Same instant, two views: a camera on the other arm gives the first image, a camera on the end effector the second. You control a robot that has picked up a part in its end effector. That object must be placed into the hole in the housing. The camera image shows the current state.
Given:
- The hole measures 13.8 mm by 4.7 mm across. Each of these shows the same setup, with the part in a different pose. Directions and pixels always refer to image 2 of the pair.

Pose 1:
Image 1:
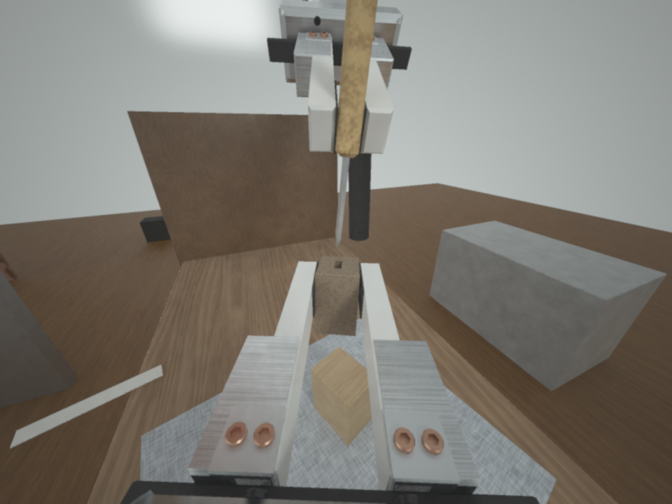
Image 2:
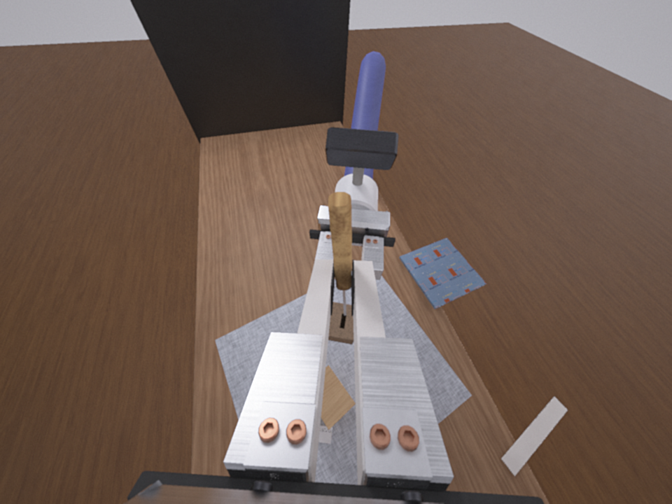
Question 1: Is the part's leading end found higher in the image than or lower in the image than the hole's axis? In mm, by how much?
higher, 4.6 mm

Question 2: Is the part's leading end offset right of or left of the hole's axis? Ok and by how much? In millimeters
right, 1.8 mm

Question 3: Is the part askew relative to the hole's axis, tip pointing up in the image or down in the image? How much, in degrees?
down, 12°

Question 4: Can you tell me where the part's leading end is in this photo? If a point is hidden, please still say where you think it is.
(345,312)

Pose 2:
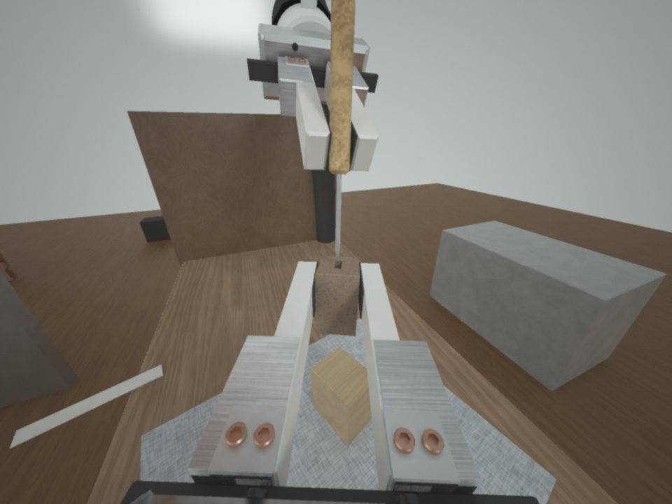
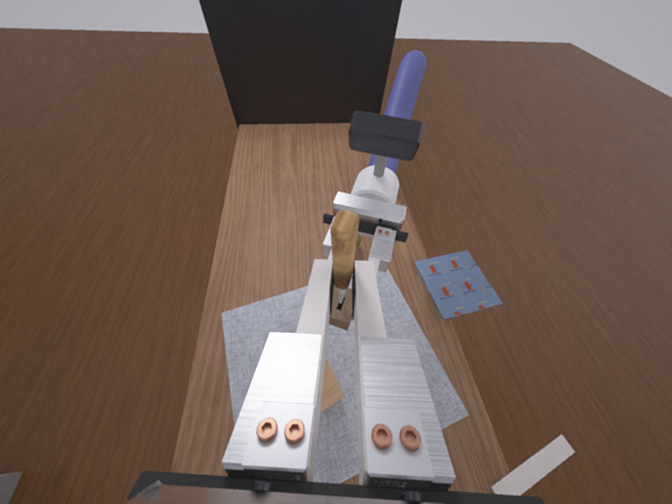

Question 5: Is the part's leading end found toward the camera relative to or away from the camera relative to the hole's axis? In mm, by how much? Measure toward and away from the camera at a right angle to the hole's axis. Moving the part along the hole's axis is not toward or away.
away, 2.0 mm

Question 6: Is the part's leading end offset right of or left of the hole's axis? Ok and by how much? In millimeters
right, 1.3 mm

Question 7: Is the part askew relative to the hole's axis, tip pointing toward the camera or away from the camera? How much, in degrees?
0°

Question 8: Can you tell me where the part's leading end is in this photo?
(342,299)

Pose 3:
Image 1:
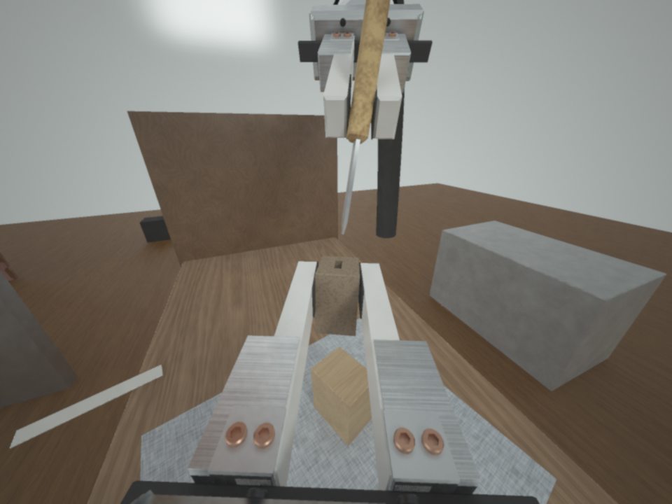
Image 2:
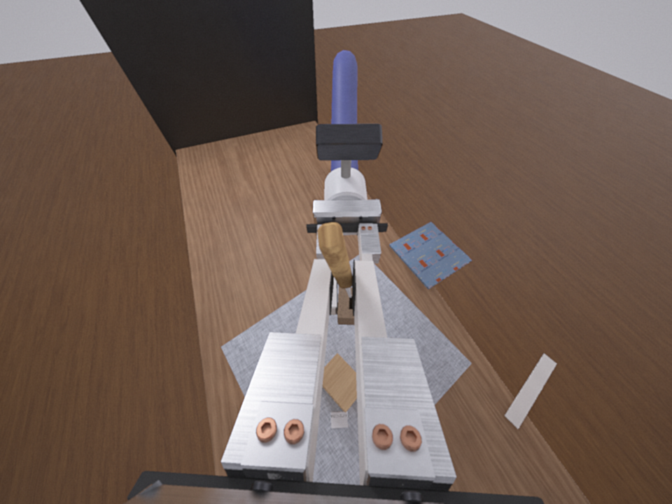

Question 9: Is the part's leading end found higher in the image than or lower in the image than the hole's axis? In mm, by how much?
higher, 4.0 mm

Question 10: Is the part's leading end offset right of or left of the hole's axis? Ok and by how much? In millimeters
left, 1.9 mm

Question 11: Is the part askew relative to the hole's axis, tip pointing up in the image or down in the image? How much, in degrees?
up, 5°

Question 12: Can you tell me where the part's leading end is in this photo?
(350,293)
